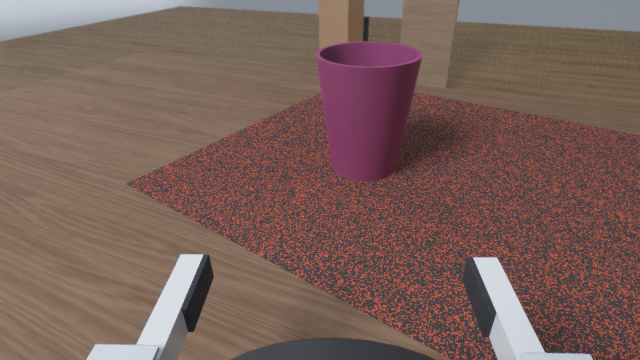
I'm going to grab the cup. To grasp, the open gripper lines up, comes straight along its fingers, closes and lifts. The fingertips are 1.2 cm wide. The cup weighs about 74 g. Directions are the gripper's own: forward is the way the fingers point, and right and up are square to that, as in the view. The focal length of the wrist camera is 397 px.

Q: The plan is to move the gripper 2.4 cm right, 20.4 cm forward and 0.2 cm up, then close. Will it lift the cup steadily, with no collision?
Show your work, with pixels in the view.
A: Open fingertips: (307, 89) and (425, 88)
Their height above the table: 6.8 cm
Way in: clear.
The fingers overlap it by 4.2 cm from their tips.
Width at the pads: 7.5 cm
Once gripped, the pads press on it about 5° from head-on.
Weight: about 74 g
Center of mass: (365, 116)
The pads can hold that.
Answer: Yes.

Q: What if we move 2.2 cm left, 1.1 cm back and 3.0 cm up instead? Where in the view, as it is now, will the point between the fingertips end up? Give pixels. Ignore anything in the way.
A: (267, 221)

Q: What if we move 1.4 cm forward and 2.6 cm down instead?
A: (336, 287)
